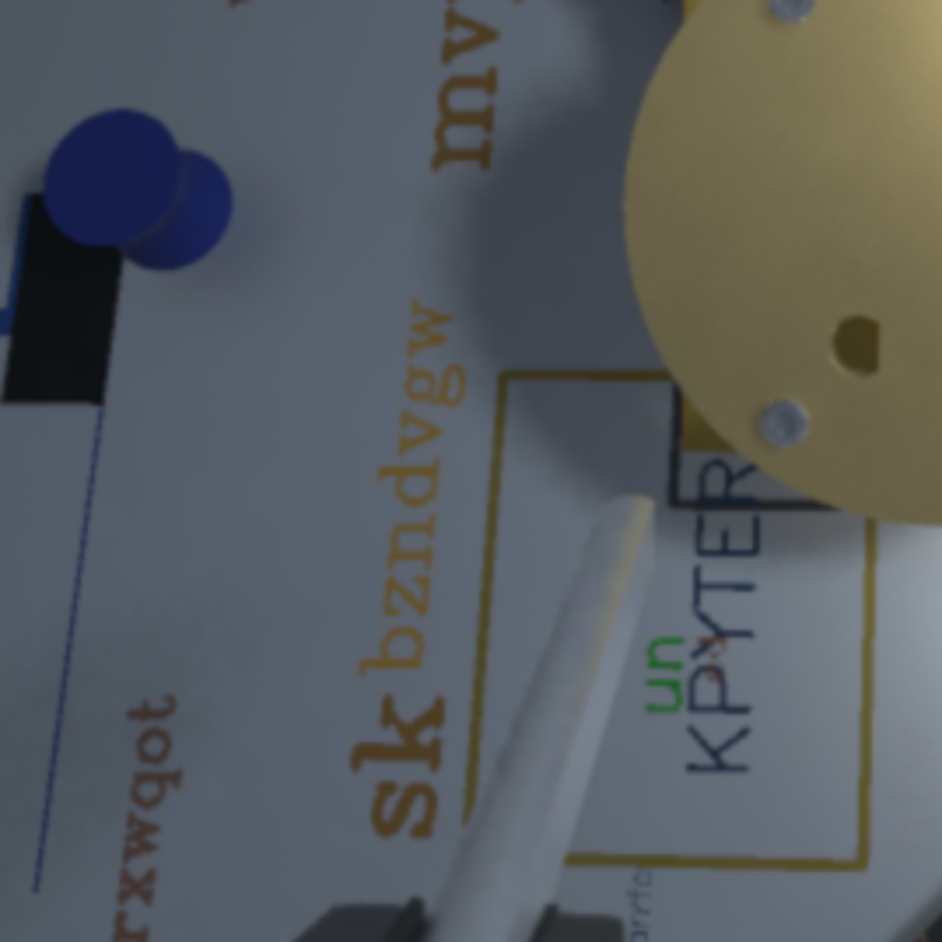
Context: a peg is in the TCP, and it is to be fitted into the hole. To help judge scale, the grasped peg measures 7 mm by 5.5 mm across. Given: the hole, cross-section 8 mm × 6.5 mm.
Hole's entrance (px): [859, 345]
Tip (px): [632, 531]
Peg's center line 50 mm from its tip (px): [531, 817]

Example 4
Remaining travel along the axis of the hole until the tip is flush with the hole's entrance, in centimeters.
Unclear when looking along the axis: probably 6.50 to 9.00 cm. A look from the side would help.
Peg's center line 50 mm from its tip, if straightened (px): [417, 761]
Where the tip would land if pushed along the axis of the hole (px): [792, 360]

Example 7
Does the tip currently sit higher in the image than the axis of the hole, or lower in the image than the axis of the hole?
Lower

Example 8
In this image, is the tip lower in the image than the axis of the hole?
Yes

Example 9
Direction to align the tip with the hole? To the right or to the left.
Right

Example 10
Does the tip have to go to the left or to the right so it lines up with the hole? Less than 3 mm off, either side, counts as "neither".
Right

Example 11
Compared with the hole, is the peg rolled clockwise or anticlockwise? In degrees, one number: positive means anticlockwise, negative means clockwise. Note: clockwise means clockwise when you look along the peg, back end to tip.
0

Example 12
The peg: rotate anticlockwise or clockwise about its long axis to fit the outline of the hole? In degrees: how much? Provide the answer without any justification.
0°

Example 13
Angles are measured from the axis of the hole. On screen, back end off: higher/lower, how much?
Lower, 4°

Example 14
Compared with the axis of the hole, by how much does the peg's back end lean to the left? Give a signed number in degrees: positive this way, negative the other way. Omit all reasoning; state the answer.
-8

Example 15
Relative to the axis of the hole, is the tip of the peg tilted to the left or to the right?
Left
